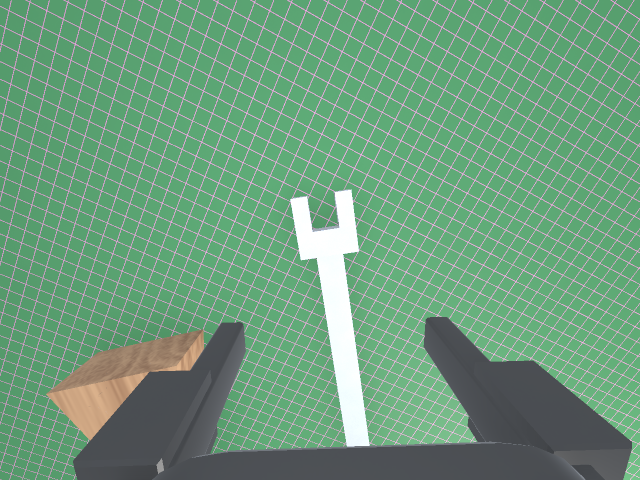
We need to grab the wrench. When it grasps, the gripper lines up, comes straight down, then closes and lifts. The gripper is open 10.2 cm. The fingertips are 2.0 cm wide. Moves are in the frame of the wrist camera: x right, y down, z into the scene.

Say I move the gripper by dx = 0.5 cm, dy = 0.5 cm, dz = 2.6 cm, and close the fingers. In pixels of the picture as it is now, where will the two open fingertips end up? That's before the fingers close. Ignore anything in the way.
(263, 329) and (415, 325)

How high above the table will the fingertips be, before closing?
0.5 cm

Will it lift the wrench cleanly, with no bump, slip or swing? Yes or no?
Yes
